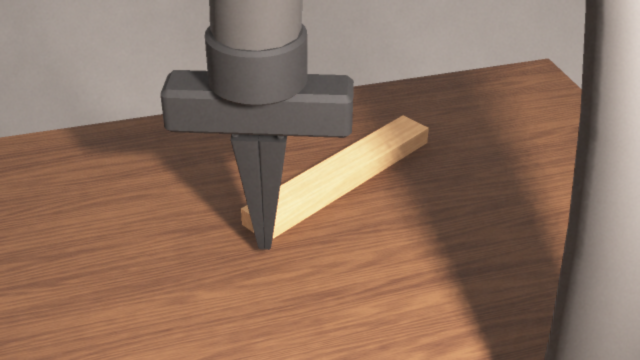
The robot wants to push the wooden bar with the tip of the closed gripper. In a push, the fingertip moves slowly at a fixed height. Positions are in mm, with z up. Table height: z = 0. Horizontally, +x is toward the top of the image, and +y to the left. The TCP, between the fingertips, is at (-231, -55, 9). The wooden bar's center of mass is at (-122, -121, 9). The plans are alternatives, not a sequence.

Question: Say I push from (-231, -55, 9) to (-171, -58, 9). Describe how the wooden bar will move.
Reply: It slides, and turns clockwise by about 10° (seen from above).

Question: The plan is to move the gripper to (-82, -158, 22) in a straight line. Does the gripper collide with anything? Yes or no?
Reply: Yes

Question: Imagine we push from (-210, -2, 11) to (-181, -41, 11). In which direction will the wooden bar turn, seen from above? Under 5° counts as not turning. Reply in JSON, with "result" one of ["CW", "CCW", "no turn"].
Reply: {"result": "no turn"}

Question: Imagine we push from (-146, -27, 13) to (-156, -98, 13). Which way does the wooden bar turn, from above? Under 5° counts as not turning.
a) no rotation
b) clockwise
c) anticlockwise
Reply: c

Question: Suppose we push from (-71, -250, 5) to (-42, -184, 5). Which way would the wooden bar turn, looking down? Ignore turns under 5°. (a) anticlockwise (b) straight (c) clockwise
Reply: a

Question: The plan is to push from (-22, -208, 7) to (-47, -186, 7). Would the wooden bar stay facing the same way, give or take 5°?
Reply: Yes.

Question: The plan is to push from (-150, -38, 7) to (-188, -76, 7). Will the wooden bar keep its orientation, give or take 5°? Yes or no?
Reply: No

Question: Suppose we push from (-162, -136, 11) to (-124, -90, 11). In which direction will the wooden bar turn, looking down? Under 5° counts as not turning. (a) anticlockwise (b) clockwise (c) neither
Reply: b
